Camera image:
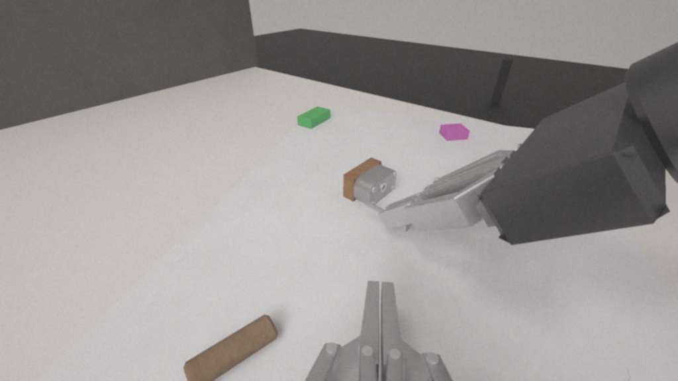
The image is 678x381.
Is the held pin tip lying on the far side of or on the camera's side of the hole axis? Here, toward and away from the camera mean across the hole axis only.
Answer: Camera's side
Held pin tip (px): [361, 201]
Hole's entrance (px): [383, 187]
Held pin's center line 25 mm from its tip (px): [382, 211]
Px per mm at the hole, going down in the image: 0.9
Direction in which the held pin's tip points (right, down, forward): [-0.75, -0.38, 0.54]
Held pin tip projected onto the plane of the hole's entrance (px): [361, 201]
